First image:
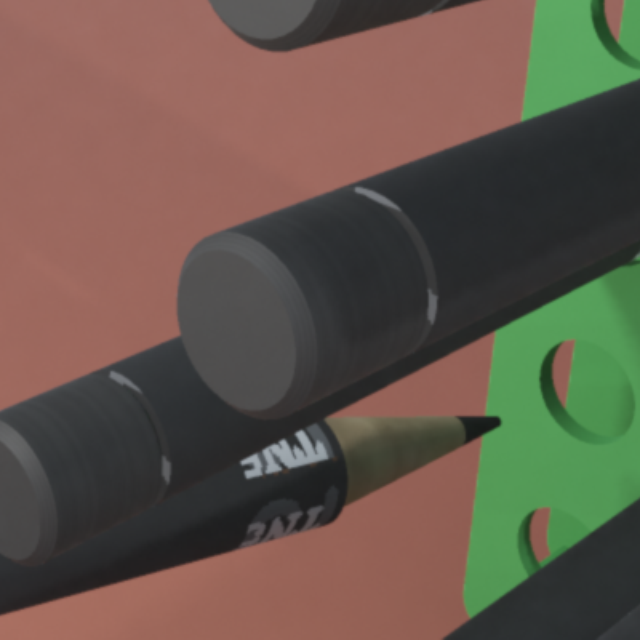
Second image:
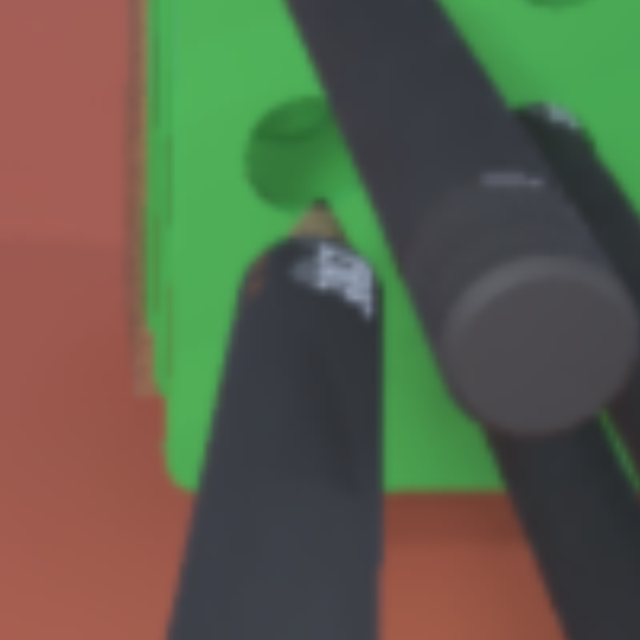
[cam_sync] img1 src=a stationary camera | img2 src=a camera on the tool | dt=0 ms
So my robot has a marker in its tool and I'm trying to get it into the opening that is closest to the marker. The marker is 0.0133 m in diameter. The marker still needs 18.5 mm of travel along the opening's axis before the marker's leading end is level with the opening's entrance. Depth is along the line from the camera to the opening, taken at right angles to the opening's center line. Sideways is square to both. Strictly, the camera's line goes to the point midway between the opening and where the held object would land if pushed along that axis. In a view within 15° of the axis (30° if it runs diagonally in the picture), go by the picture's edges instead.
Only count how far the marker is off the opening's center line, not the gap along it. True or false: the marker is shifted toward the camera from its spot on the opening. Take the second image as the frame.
True

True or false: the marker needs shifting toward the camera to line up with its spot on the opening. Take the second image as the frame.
False

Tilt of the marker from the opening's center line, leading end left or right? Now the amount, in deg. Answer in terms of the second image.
7° right

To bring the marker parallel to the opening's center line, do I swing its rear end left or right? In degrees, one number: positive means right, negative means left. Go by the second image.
+7

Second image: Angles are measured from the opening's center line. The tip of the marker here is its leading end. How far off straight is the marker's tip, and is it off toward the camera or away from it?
9°, away from the camera

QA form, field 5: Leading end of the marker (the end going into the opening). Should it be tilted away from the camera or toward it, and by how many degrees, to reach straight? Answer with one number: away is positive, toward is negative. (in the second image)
-9°
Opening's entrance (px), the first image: (586, 392)
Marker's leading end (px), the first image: (497, 421)
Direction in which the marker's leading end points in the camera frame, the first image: [0.81, -0.08, 0.59]
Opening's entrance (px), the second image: (309, 156)
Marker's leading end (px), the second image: (321, 204)
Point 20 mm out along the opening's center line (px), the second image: (335, 228)
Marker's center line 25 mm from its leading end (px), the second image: (313, 284)
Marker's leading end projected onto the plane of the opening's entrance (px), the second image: (298, 139)
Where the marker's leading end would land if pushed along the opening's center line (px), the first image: (579, 374)
